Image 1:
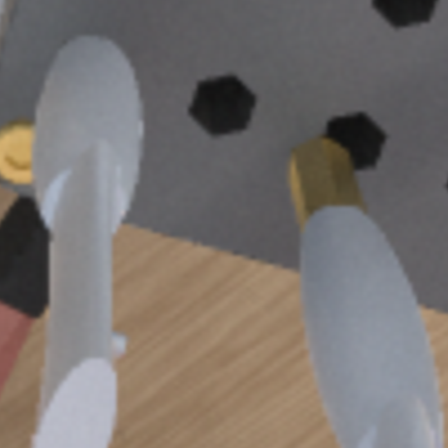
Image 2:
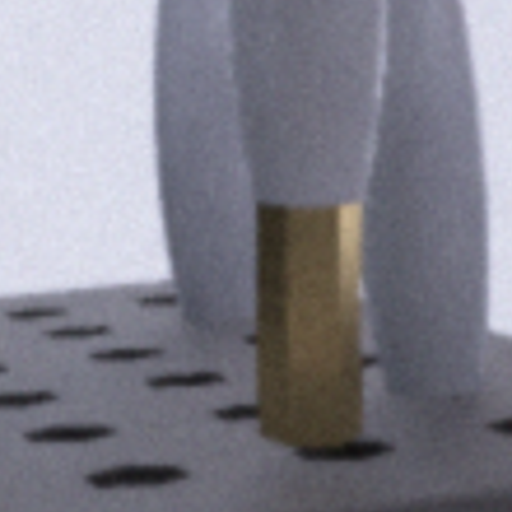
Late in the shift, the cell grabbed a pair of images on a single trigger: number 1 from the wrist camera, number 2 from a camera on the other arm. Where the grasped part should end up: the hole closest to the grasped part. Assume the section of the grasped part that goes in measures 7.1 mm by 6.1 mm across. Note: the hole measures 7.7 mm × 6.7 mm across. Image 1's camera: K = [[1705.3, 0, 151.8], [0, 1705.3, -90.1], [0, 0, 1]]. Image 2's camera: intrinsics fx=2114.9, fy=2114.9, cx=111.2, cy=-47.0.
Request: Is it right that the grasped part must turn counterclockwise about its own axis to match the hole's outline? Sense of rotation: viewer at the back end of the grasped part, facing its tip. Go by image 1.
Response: no
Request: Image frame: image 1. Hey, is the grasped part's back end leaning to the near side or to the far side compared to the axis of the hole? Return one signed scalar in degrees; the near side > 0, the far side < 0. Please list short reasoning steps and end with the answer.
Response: If it were straight, the grasped part would be seen about 24° from end-on
It's seen about 29° from end-on
Its back end leans 29 - 24 = 5° to the far side, so its tip points to the near side
=> -5
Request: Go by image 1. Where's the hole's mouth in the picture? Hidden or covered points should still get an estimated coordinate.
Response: (352, 143)
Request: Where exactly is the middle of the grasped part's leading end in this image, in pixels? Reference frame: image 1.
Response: (317, 162)
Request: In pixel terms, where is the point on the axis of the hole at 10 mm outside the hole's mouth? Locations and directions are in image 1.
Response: (365, 181)
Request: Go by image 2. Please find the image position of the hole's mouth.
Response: (342, 450)
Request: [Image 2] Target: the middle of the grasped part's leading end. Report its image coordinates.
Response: (310, 436)
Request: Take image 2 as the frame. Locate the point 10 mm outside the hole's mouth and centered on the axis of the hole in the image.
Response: (332, 304)
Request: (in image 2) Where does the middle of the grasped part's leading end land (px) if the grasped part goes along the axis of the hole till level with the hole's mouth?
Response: (311, 462)
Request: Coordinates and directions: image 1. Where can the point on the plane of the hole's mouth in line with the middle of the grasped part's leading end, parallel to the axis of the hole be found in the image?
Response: (315, 156)
